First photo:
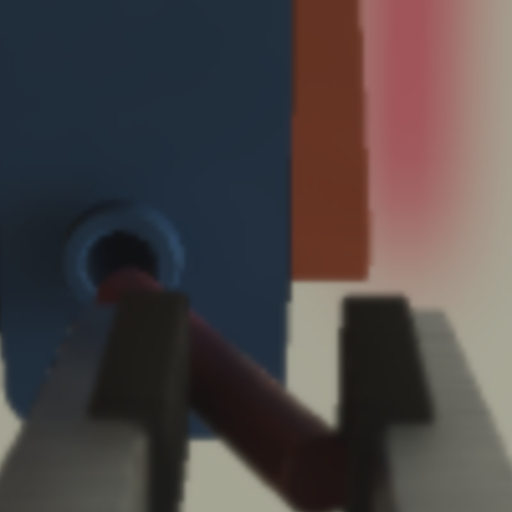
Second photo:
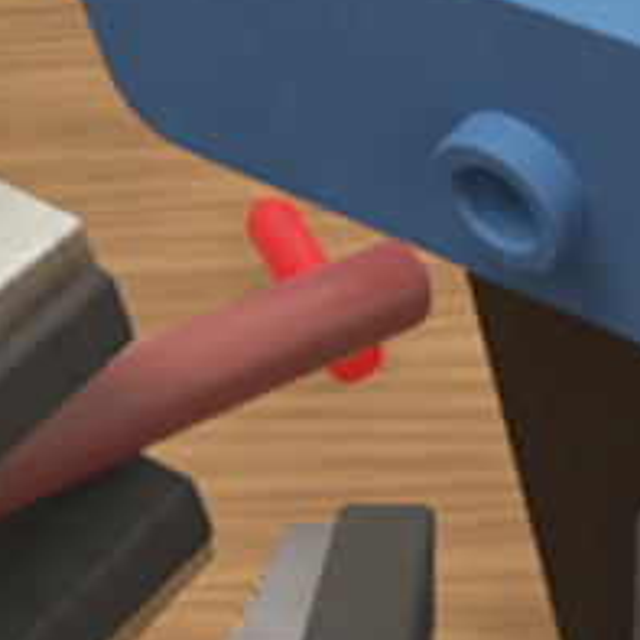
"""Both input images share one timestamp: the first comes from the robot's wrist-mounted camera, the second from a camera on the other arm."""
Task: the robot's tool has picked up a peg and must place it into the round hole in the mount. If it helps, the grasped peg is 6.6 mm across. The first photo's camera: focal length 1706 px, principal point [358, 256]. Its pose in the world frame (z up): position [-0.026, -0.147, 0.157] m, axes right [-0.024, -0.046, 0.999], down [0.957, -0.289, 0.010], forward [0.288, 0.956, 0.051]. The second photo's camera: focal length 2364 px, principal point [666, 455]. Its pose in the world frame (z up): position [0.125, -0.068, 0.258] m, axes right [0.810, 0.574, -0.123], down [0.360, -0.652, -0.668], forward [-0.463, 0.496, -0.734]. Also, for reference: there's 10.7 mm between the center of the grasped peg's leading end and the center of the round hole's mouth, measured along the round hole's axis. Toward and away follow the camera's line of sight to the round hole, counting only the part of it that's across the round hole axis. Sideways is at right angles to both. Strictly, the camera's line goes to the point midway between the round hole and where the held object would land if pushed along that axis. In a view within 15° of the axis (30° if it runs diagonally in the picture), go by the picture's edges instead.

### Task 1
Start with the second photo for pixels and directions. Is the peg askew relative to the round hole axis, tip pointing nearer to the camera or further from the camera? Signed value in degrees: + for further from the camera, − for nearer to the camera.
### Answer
15
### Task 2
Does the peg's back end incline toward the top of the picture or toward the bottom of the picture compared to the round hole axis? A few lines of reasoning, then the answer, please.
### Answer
Tip at [402, 282]
30 mm back along its center line: [74, 424]
If it were straight, that would be at [114, 563]
The difference has a component of 125.1 px toward the top of the picture
At about 15.74 px/mm, that's 125.1 / 15.74 = 7.9 mm
Its back end leans asin(7.9 / 30) = 15° that way, so its tip points toward the bottom of the picture
So: up
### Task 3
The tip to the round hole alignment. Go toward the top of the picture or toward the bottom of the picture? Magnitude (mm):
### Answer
down, 0.9 mm
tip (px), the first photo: [126, 300]
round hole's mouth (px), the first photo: [119, 266]
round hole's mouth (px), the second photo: [494, 209]
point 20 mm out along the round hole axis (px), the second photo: [321, 379]
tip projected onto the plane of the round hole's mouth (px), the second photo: [492, 194]
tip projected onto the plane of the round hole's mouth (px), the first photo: [134, 268]
